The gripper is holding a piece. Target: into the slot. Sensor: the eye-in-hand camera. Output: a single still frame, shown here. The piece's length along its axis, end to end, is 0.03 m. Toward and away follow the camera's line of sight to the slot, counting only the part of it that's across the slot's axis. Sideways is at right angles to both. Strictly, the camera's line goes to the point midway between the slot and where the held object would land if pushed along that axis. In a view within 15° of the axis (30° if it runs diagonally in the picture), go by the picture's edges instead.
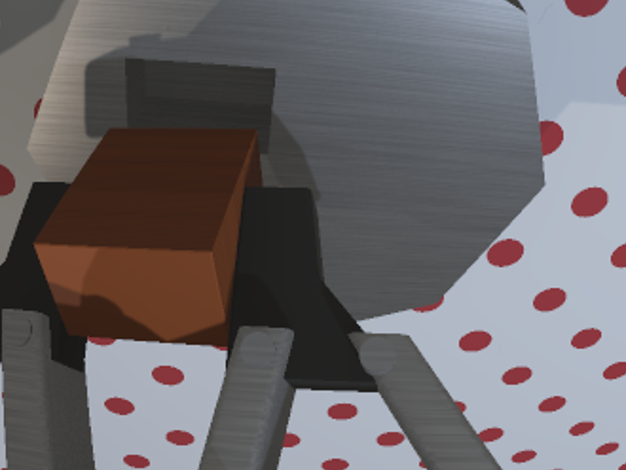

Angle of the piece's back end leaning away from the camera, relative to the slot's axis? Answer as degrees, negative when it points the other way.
-1.6

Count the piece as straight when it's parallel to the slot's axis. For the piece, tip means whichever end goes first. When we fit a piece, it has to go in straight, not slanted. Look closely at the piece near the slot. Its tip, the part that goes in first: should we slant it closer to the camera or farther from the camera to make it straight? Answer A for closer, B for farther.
A

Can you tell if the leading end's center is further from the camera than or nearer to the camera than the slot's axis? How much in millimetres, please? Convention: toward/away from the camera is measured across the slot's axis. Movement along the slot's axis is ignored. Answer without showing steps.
Further, 4.4 mm

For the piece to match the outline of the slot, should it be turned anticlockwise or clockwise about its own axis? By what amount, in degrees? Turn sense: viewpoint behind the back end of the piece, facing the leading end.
Clockwise, 9.3°

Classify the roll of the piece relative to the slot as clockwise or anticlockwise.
Anticlockwise
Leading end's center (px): [188, 172]
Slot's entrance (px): [198, 108]
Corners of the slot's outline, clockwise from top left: [125, 58], [276, 68], [268, 154], [128, 145]
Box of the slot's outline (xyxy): [125, 58, 276, 154]
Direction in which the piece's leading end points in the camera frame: [-0.02, -0.59, 0.81]
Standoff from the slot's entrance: 12.6 mm
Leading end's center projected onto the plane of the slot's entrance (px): [197, 129]
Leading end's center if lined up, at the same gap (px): [189, 150]
